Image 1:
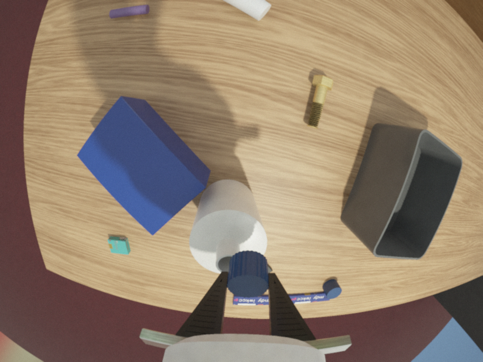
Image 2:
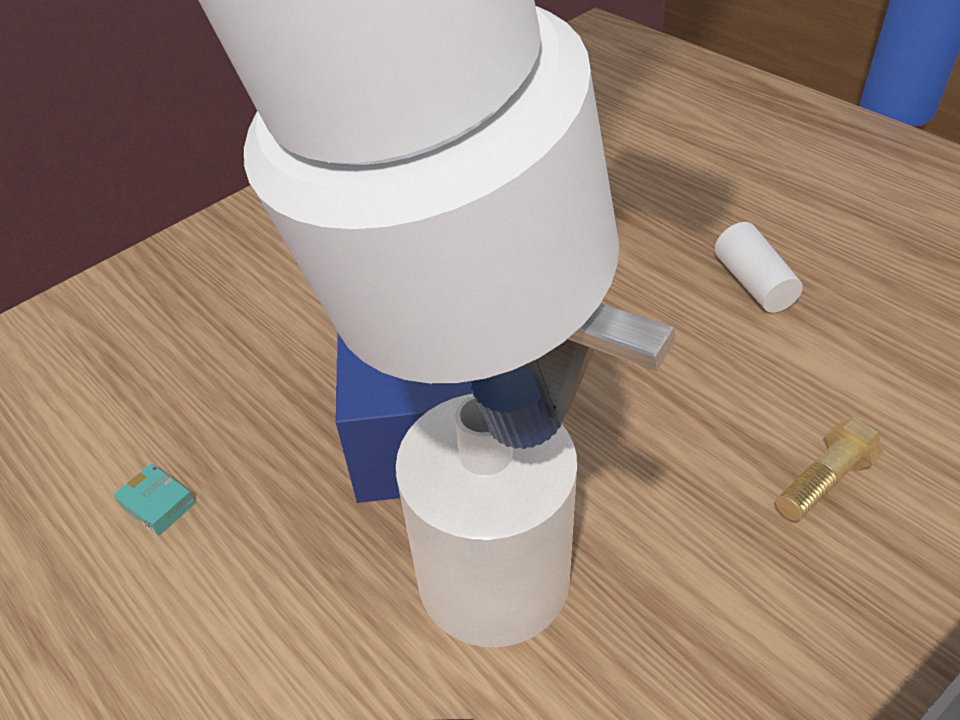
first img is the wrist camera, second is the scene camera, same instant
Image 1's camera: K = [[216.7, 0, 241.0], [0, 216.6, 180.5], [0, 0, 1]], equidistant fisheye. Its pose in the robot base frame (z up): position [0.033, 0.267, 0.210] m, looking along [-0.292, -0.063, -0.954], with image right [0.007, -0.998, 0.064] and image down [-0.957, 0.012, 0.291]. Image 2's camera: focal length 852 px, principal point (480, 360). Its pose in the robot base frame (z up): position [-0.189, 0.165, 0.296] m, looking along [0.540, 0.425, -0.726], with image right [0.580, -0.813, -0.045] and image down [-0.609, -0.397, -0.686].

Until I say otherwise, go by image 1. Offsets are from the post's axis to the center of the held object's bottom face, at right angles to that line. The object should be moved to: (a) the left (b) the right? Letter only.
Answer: a

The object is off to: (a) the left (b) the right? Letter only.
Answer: b

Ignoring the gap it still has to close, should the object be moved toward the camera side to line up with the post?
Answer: No

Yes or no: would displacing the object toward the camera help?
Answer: No

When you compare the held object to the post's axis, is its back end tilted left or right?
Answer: Left

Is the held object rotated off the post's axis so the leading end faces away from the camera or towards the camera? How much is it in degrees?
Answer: 10 degrees towards
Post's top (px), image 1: (228, 264)
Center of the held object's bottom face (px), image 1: (248, 262)
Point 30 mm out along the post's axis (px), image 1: (229, 298)
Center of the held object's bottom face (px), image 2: (525, 414)
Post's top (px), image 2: (483, 414)
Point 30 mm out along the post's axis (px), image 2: (478, 345)
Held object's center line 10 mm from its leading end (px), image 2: (518, 395)
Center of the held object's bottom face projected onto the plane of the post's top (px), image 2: (525, 423)
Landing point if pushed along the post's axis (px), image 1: (248, 259)

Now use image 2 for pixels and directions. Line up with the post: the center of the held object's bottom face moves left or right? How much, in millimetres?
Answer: 12.7 mm left

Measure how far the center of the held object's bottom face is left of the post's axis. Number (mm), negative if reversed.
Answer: -12.7
